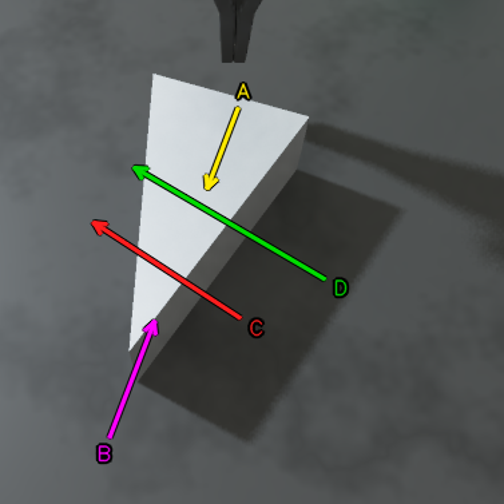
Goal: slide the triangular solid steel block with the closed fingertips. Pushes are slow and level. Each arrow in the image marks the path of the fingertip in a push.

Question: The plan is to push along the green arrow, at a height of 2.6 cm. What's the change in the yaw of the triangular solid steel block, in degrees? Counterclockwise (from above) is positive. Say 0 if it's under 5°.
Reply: -42
